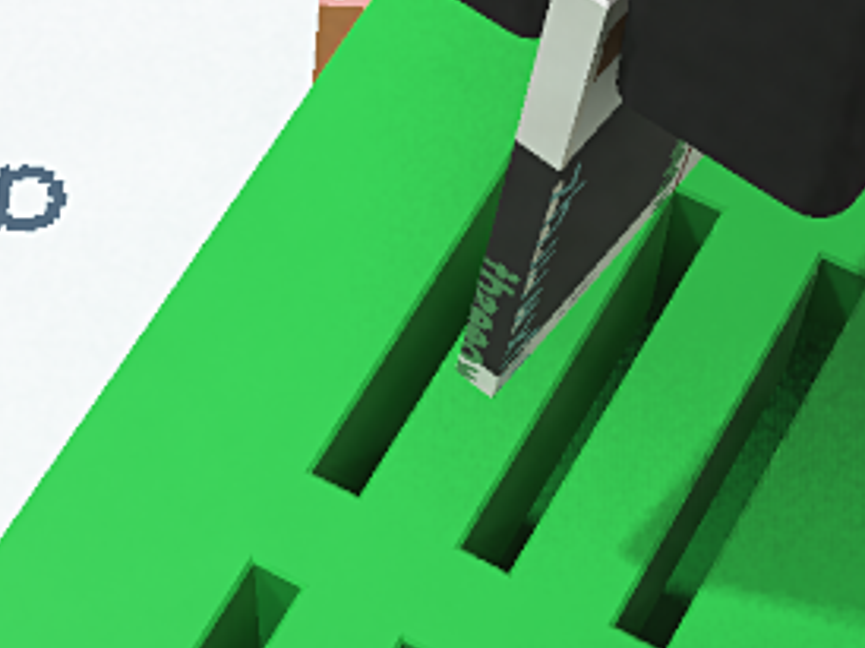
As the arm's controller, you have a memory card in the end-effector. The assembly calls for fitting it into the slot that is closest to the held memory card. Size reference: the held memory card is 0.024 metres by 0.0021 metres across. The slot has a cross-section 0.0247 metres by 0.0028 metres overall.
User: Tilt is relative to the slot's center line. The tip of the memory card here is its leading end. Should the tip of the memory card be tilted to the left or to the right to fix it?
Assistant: The tip should be tilted to the right.

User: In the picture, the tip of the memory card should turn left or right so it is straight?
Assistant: right

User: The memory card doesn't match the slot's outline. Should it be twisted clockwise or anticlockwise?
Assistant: anticlockwise

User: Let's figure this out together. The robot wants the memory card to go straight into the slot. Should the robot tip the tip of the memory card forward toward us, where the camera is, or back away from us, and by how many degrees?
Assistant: Forward toward us, 3.0 degrees.

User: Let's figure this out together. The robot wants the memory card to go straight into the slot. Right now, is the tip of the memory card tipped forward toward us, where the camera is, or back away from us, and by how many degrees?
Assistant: Back away from us, 3.0 degrees.
